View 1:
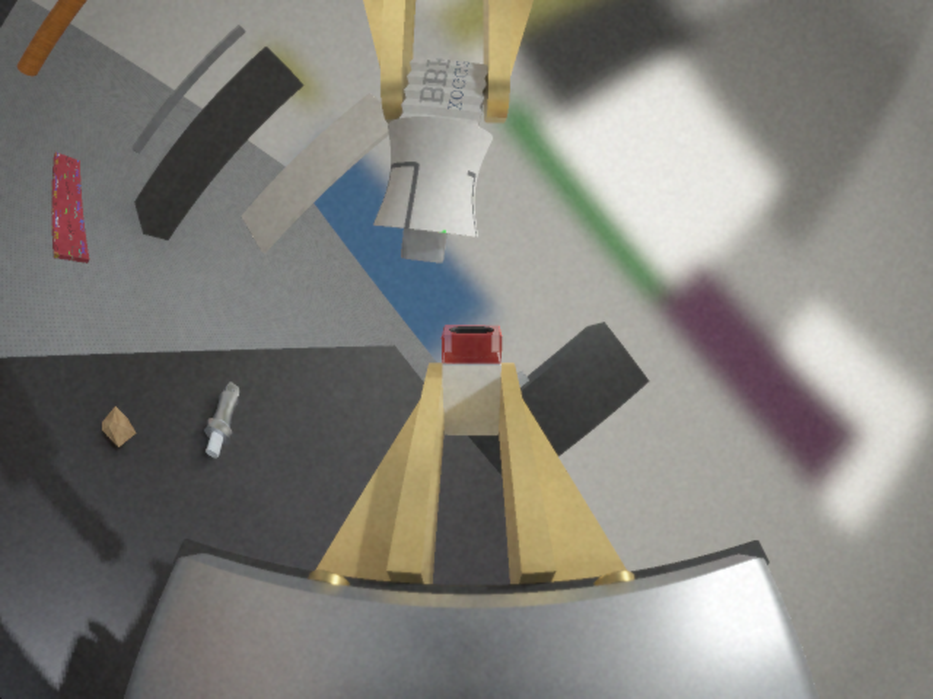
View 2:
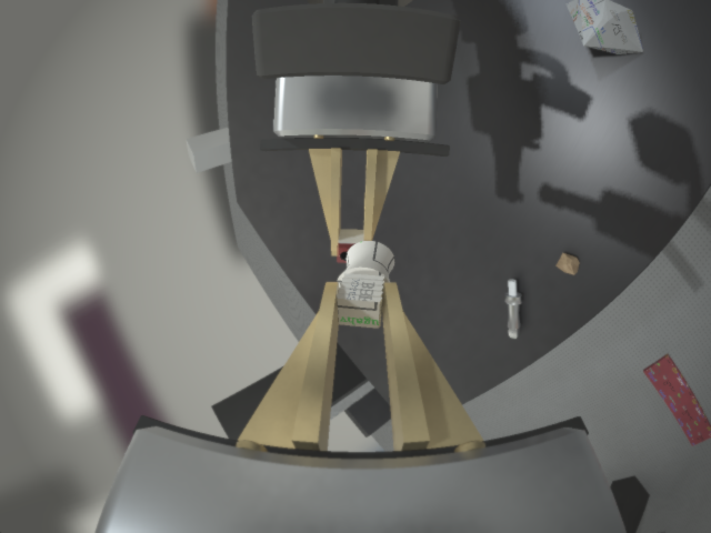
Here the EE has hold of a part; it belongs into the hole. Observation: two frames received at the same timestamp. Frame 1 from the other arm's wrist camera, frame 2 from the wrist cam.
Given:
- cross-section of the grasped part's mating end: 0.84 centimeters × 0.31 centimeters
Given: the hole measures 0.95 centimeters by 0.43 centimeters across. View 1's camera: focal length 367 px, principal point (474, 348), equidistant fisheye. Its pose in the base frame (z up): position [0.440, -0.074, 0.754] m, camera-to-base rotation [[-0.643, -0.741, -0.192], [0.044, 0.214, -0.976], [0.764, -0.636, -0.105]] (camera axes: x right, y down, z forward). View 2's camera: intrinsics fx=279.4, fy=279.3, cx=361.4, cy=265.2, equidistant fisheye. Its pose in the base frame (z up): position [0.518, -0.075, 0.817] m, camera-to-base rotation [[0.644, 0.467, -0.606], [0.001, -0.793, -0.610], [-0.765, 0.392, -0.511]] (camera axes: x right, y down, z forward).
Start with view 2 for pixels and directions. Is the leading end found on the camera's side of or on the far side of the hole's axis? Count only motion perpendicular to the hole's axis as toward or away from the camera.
camera's side
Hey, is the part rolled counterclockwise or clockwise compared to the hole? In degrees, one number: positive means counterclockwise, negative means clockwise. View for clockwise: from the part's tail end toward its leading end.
2
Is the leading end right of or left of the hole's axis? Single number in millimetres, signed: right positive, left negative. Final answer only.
10.0
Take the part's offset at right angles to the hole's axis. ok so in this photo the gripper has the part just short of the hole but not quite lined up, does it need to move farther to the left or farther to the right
farther to the left
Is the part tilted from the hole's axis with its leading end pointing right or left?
right
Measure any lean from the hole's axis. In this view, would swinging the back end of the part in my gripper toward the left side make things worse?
Yes
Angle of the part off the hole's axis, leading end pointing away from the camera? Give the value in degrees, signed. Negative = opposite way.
-3
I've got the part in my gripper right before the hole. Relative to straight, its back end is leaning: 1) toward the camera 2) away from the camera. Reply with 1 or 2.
2
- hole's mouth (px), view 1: (471, 329)
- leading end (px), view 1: (421, 260)
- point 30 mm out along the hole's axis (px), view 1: (472, 197)
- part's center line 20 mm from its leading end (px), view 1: (435, 158)
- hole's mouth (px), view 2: (350, 256)
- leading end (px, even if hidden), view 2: (371, 253)
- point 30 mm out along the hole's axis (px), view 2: (347, 289)
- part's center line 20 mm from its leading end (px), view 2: (365, 280)
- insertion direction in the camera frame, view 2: [0.00, -0.49, 0.87]
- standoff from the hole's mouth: 17.5 mm
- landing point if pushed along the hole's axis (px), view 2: (370, 237)
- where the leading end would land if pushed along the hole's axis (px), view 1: (424, 345)
